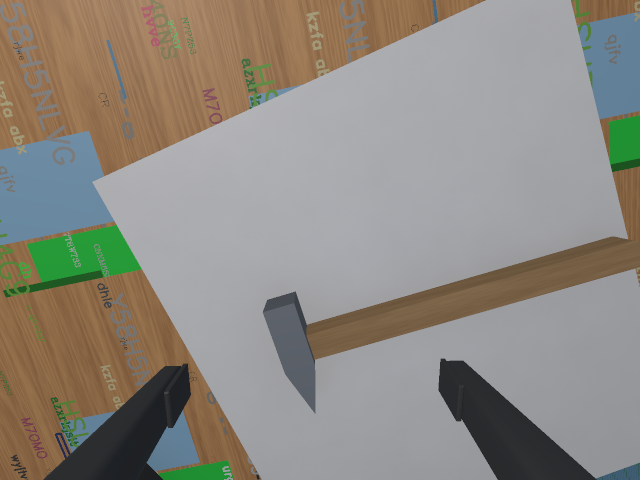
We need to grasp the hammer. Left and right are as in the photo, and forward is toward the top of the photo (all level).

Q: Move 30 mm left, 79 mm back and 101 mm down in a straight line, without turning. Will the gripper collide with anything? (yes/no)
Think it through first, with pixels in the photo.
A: Path of the gripper's tip: (315, 376) to (273, 389)
Height above the table: 133 mm to 32 mm
Nothing is in the way.
Answer: no
